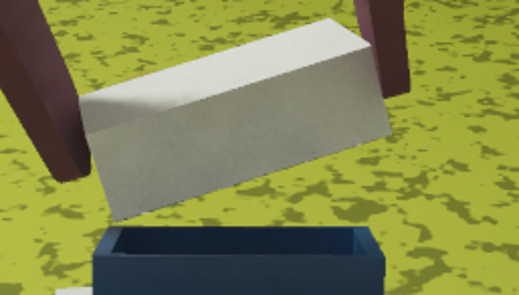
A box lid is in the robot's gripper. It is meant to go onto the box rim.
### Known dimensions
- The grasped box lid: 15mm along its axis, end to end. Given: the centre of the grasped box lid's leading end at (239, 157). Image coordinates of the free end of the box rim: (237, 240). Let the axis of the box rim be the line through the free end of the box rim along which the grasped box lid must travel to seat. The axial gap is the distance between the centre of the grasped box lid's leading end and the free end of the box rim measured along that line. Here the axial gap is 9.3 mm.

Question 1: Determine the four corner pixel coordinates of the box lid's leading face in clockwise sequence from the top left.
(103, 175), (348, 98), (392, 135), (114, 224)
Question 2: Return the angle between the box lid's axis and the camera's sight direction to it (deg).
71°
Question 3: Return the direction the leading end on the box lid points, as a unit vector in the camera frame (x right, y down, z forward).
[0.27, 0.89, 0.36]
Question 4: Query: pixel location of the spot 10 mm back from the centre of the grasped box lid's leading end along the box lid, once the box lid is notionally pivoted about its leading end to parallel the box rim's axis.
(239, 95)
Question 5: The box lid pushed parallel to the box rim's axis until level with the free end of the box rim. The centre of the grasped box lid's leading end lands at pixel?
(239, 213)
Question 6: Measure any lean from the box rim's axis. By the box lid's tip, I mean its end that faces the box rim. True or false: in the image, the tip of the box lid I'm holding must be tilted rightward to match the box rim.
False
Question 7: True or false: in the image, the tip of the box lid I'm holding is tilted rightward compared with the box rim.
True
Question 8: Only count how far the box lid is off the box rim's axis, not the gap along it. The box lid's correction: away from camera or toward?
Toward the camera.
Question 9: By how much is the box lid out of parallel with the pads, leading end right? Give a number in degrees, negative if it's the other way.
0
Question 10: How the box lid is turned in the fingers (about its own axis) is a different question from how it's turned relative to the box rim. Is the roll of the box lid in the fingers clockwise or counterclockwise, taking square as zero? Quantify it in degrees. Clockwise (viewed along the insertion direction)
counterclockwise, 9°
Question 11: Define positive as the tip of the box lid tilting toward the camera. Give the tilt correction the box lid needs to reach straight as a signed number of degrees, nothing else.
11
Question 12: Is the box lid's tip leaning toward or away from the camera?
It's leaning away from the camera.
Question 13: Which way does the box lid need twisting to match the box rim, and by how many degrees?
Clockwise, 9°
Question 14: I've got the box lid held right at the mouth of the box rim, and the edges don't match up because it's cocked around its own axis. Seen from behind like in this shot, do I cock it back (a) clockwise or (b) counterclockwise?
a
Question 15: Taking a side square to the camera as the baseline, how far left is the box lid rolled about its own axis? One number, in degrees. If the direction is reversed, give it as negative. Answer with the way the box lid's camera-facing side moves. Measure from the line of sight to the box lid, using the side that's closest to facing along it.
-6
